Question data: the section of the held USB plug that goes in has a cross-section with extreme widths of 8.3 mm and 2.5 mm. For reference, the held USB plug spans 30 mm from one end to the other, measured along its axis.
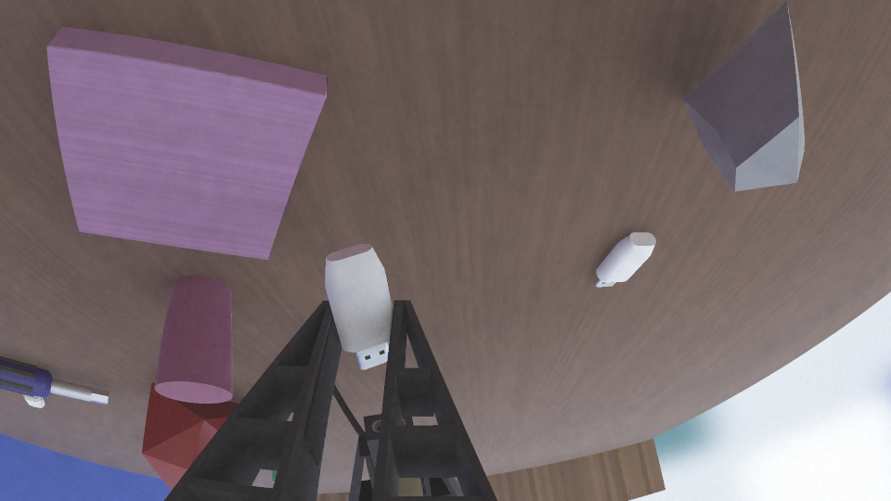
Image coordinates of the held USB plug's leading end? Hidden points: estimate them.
(376, 363)

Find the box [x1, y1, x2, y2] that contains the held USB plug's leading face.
[359, 356, 392, 370]

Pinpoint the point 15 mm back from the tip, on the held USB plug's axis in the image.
(362, 311)

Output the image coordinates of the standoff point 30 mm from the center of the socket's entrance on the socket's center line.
(376, 363)

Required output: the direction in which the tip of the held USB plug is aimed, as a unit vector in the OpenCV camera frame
[0.13, 0.90, 0.41]

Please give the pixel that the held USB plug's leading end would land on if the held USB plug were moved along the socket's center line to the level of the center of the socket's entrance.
(388, 425)

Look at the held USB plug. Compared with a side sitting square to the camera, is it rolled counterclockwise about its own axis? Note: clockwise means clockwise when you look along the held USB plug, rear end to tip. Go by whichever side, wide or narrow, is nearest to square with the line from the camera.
yes

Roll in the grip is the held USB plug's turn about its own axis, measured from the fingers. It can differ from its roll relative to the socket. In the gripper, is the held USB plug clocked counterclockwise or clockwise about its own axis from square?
counterclockwise

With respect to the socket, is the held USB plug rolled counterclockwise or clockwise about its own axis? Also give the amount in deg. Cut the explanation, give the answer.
15° counterclockwise

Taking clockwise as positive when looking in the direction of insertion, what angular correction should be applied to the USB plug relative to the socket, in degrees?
15°

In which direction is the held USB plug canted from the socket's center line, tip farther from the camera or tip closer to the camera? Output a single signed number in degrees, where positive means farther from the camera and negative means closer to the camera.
-16

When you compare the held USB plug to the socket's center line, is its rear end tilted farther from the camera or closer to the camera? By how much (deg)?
16° farther
